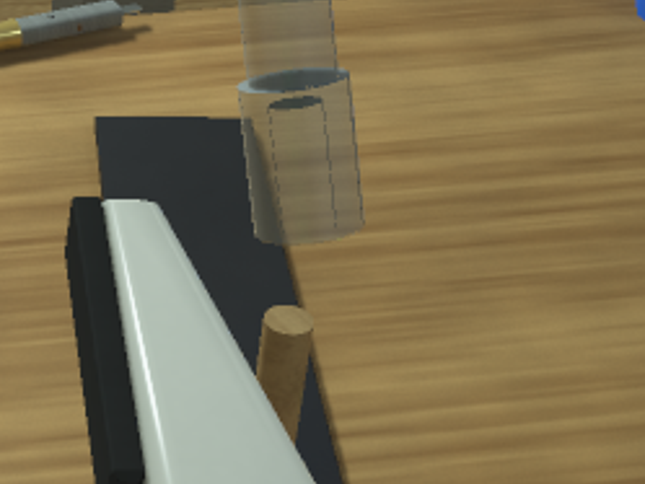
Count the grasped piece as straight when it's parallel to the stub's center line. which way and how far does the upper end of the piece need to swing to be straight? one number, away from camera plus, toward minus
-16°

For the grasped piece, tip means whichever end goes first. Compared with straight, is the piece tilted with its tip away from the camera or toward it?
It's tilted with its tip toward the camera.

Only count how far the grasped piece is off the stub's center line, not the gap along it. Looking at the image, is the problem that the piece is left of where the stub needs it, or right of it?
It's right of it.

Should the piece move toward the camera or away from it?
toward

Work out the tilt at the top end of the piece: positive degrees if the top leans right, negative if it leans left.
-14°

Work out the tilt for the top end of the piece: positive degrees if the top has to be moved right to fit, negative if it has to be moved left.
+14°

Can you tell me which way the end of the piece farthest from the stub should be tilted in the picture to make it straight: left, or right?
Right
